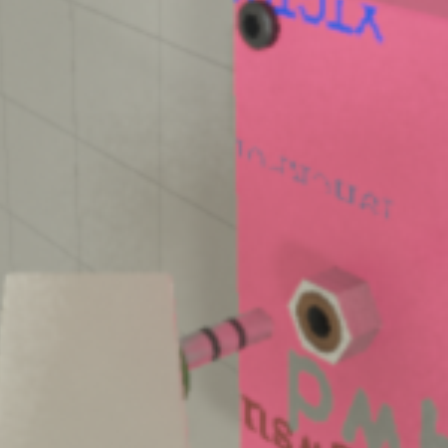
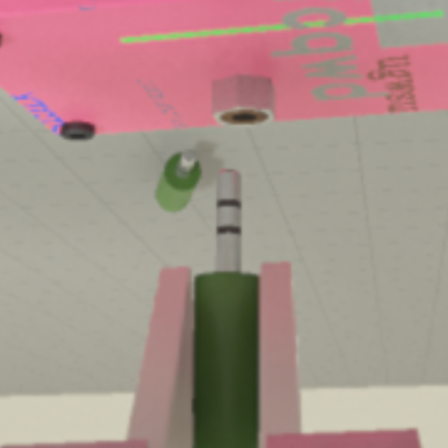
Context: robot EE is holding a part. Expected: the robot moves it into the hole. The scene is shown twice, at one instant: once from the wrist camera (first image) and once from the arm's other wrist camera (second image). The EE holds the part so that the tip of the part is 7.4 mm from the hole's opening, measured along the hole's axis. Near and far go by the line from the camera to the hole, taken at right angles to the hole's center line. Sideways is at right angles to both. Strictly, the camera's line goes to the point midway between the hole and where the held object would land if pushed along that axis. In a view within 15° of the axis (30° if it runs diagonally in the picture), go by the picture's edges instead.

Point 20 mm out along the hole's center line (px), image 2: (248, 265)
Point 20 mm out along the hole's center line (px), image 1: (174, 382)
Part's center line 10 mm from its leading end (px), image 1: (192, 350)

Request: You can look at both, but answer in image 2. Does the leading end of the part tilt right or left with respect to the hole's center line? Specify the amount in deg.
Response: Right, 1°
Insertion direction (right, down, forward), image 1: [0.83, -0.24, 0.51]

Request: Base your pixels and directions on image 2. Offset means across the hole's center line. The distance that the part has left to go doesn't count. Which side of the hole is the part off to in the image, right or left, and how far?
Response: Left, 2.4 mm

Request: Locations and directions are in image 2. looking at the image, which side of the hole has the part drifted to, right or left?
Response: left
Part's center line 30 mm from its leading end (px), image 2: (227, 414)
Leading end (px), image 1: (265, 322)
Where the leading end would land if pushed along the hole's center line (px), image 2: (228, 119)
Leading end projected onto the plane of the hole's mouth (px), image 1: (317, 301)
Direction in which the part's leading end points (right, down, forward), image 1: [0.82, -0.22, 0.52]

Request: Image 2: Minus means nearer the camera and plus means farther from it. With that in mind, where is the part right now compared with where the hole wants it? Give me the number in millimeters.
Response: +0.7 mm

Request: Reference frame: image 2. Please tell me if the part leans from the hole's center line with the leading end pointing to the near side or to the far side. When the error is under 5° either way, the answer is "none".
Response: none
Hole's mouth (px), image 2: (244, 117)
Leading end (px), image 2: (229, 171)
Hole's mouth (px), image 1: (318, 321)
